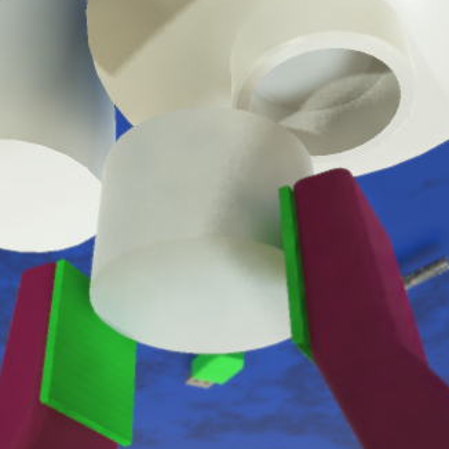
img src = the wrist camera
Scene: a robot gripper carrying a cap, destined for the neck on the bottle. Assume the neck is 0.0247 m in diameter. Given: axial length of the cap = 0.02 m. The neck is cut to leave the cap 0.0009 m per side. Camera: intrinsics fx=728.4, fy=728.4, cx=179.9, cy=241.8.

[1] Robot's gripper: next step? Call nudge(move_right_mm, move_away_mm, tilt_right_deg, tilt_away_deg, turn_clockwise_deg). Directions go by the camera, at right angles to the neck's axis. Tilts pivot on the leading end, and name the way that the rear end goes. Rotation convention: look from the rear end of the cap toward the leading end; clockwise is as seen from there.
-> nudge(16.6, -8.0, 1, 0, 0)
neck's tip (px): x=323, y=106
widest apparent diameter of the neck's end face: 180 px
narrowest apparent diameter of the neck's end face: 123 px
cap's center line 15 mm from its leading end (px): x=207, y=268
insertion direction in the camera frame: [0.02, -0.83, 0.56]
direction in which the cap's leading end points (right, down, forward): [0.03, -0.83, 0.56]
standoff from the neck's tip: 4.7 mm
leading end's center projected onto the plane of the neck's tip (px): x=207, y=155
